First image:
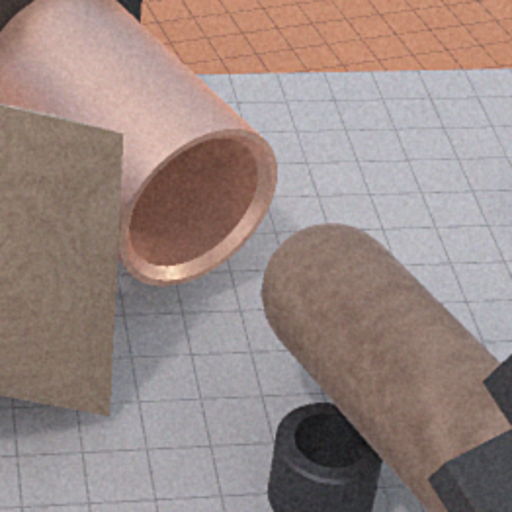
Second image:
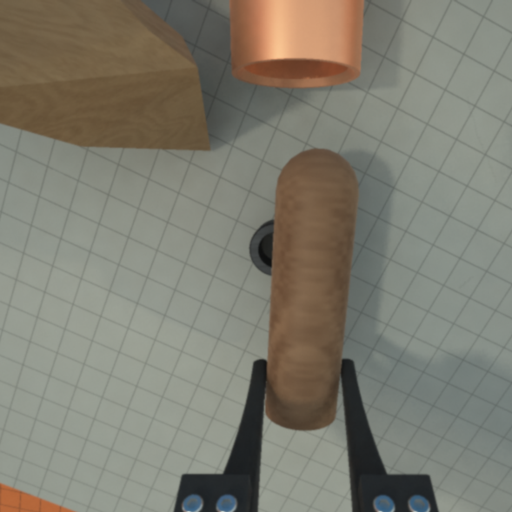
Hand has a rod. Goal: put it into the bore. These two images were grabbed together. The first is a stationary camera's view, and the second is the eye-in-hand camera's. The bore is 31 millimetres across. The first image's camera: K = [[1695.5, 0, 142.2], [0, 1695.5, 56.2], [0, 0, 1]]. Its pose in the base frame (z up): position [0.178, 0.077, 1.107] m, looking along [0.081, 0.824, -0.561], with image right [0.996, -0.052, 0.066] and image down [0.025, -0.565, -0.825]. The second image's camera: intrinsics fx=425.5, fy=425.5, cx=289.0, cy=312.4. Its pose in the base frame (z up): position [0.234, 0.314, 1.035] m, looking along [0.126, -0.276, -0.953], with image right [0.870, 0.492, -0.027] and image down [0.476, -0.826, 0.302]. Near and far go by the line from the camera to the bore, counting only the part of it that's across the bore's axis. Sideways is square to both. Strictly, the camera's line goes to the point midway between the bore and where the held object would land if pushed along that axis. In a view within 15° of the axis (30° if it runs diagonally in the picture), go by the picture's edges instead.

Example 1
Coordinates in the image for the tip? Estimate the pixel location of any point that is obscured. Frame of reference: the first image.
(293, 252)

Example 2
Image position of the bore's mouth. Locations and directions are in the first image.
(200, 208)

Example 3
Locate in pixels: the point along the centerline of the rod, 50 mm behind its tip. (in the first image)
(453, 423)

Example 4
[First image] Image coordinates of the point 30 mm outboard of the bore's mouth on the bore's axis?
(288, 299)

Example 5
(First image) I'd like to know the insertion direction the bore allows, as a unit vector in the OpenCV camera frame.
[-0.53, -0.51, 0.68]

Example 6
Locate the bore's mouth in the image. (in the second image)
(295, 75)

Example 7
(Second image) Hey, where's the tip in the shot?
(320, 149)

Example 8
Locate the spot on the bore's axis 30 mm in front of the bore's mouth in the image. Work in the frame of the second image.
(294, 180)

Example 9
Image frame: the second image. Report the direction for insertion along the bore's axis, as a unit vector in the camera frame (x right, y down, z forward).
[0.01, -0.95, -0.30]

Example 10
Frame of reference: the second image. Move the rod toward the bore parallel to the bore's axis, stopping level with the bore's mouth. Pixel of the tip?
(322, 74)

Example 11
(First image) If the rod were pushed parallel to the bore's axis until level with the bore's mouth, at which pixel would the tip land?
(233, 192)

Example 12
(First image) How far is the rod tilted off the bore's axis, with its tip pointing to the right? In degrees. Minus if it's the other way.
2

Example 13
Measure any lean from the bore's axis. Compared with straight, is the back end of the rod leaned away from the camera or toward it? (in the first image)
Toward the camera

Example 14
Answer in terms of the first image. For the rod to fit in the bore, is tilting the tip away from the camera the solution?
No

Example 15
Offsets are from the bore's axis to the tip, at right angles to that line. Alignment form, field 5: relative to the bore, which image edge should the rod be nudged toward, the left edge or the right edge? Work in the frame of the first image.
Left edge

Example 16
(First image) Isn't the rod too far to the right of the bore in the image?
Yes

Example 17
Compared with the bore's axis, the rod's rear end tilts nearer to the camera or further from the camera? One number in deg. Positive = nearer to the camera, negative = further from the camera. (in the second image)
1

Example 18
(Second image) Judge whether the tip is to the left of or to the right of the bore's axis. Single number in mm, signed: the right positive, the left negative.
7.9

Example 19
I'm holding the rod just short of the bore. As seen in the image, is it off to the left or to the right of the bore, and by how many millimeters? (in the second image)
To the right, 7.9 mm
